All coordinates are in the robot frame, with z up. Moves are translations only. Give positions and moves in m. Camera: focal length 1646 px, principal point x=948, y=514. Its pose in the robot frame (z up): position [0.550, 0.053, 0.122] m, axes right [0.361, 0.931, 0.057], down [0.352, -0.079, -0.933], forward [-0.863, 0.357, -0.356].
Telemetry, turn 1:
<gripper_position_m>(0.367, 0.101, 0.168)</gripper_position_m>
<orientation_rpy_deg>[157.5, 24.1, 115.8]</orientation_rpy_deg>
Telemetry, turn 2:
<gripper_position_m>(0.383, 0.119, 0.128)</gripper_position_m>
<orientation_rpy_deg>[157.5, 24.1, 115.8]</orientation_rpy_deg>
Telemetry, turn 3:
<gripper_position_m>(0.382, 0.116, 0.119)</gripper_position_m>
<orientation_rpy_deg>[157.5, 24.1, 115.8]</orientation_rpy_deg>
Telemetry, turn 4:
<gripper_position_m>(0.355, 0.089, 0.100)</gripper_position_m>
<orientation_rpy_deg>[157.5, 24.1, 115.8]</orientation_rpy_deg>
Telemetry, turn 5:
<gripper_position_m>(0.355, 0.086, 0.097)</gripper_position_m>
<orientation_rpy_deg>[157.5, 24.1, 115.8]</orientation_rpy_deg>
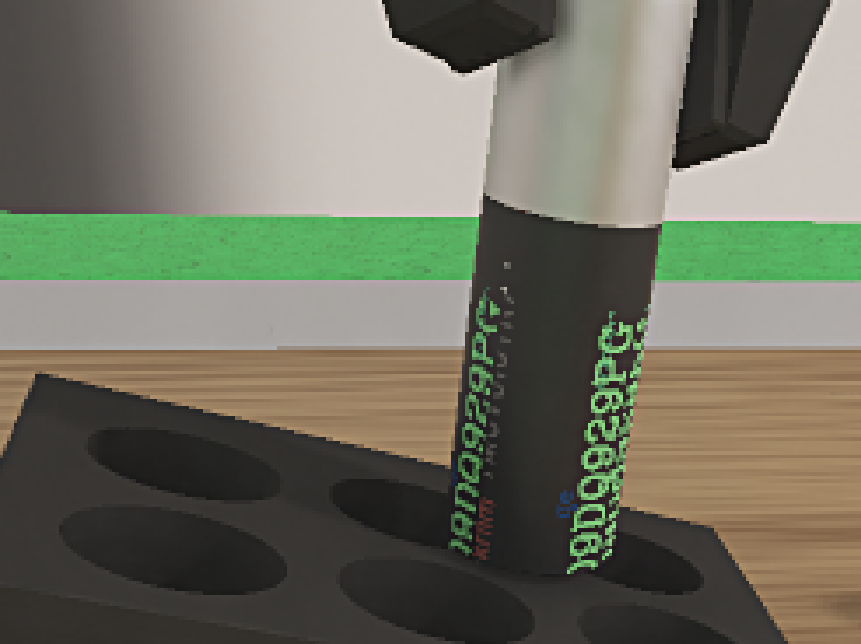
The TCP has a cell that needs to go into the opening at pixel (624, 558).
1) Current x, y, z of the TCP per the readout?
(0.355, 0.086, 0.097)
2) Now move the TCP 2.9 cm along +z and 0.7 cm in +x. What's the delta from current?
(0.007, 0.000, 0.029)
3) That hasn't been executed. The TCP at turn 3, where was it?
(0.382, 0.116, 0.119)
